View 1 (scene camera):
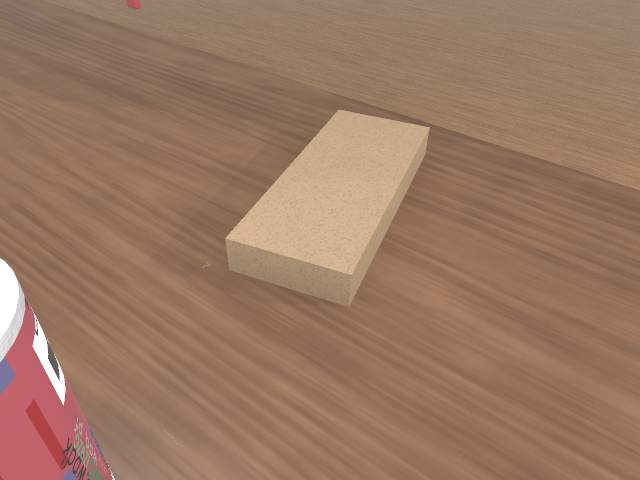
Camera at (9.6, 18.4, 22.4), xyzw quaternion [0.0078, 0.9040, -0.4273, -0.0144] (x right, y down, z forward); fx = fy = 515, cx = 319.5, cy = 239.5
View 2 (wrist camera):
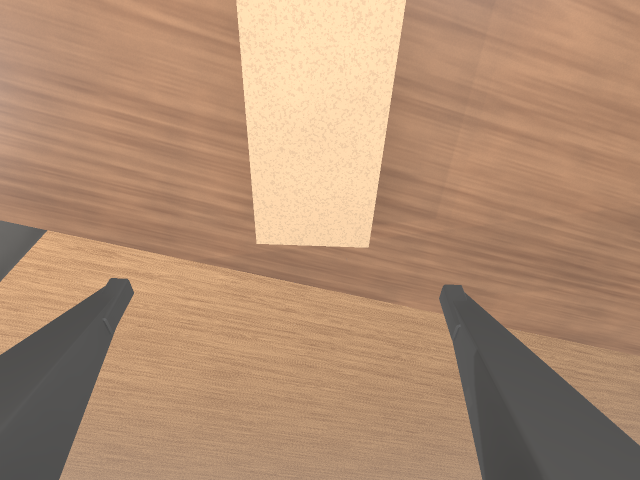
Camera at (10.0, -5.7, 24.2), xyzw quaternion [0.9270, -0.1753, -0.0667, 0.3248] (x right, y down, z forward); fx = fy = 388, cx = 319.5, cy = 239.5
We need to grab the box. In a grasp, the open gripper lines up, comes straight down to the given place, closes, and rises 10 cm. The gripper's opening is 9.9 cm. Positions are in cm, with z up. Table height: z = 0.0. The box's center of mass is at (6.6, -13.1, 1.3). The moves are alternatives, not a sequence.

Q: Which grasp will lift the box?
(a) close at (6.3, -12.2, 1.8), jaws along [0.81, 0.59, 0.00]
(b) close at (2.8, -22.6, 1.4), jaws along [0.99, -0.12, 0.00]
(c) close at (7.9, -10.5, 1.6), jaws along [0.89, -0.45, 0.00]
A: (c)

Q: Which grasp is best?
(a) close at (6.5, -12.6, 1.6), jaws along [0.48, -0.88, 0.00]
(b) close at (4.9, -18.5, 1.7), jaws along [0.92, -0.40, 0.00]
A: (b)

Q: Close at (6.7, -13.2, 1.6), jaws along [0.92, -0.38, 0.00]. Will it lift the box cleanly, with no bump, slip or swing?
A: Yes

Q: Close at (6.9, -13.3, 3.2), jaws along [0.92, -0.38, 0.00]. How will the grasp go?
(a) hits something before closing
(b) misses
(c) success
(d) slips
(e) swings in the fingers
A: b

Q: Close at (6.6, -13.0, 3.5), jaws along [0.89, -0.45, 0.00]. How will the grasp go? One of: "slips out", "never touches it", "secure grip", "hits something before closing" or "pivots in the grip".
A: never touches it

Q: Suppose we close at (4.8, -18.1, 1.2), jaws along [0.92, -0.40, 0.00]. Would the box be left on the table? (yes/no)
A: no

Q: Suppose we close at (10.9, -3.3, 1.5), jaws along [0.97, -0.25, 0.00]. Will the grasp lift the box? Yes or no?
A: No
